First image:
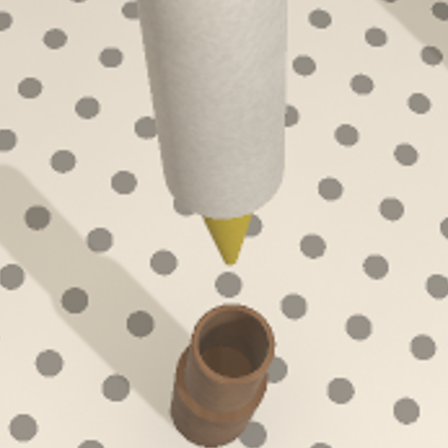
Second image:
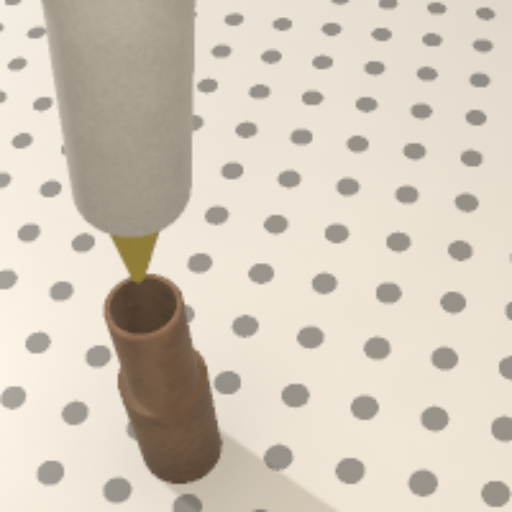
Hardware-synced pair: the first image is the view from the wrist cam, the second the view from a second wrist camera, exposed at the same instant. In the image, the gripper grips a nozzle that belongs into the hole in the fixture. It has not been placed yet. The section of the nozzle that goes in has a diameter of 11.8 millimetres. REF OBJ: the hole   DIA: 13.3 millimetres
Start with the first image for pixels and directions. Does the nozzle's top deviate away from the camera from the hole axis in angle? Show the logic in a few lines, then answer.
If it were straight, the nozzle would be seen about 21° from end-on
It's seen about 28° from end-on
Its top leans 28 - 21 = 7° away from the camera, so its leading end points toward the camera
Answer: yes
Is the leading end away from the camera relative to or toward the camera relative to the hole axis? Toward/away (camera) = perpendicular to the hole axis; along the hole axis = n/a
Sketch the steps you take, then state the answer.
The first image: leading end at (230, 259), hole at (233, 343)
The second image: leading end at (138, 276), hole at (143, 305)
Let g be the gap along the axis, d the offset away from the first image's camera, and s the offset to the right in the first image
s ≈ -4.7 mm
In the first image it looks 13.3 mm out along the axis: 0.27 g + 0.96 d + 0.05 s = 13.3
In the second image it looks 5.0 mm out along the axis: 0.58 g - 0.72 d + 0.38 s = 5.0
Solving: g = 21.6 mm, d = 8.0 mm
Answer: away
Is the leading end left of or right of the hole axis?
left
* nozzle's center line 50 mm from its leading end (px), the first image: (217, 70)
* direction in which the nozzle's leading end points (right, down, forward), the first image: [0.02, 0.61, 0.79]
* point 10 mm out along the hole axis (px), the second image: (135, 275)
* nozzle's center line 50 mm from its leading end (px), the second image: (124, 90)
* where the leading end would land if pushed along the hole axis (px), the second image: (155, 343)
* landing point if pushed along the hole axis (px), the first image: (220, 298)
